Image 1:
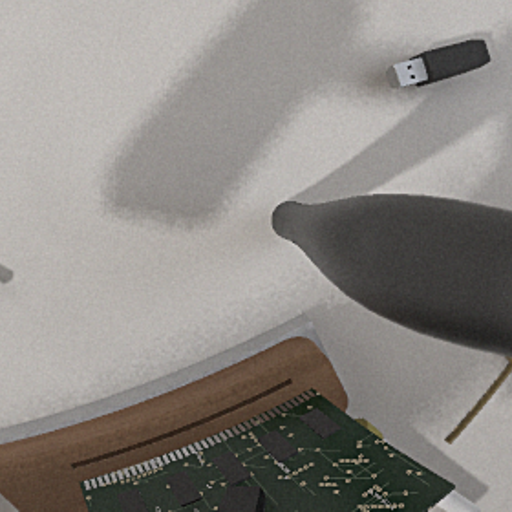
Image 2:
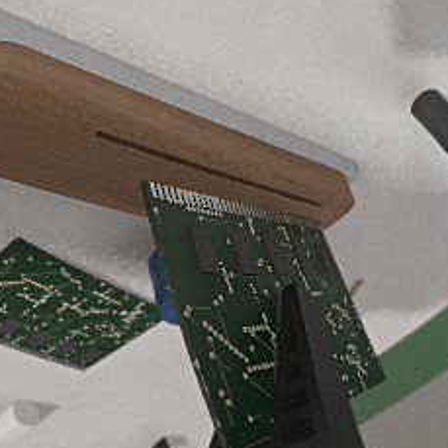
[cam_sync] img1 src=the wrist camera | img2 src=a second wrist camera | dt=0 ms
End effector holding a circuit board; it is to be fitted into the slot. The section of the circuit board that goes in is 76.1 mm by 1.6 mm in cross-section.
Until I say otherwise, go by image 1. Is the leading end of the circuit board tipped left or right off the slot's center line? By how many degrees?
12 deg left

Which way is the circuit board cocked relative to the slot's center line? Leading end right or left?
left

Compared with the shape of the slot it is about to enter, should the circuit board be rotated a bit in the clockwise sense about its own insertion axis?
No

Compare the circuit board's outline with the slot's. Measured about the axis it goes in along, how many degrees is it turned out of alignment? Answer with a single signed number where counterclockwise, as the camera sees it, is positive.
-10 degrees

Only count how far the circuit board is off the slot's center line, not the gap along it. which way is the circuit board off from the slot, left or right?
right
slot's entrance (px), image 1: (179, 431)
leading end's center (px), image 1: (202, 441)
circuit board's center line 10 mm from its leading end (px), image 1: (216, 462)
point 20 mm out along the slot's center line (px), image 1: (191, 476)
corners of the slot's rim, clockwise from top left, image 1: (73, 463), (287, 380), (289, 385), (76, 468)
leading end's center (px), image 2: (247, 205)
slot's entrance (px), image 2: (225, 176)
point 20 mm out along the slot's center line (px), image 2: (240, 239)
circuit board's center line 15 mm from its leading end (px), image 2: (266, 255)
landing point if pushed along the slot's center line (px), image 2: (241, 182)
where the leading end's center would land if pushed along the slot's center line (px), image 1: (196, 425)

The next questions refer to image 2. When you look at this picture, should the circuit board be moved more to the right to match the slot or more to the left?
left
